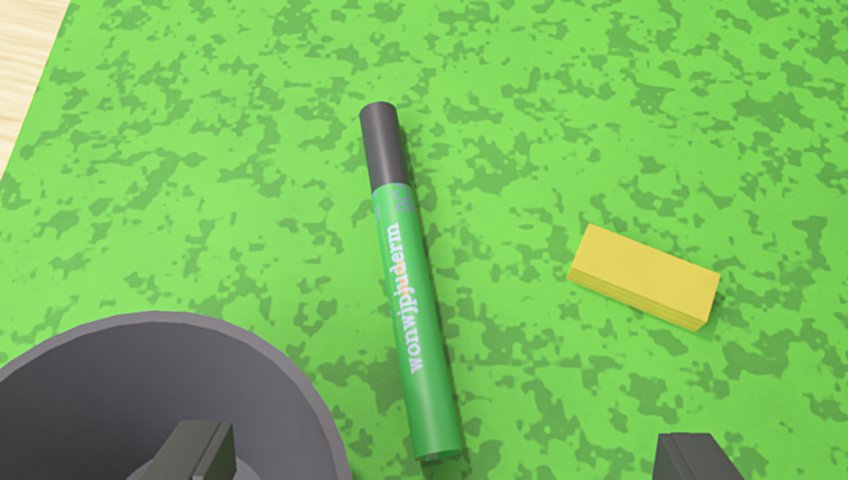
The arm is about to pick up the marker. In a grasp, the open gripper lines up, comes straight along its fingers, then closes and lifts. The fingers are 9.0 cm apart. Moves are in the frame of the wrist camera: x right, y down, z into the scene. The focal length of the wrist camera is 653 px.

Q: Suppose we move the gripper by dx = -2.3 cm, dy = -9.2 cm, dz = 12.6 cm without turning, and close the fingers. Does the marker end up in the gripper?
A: Yes.
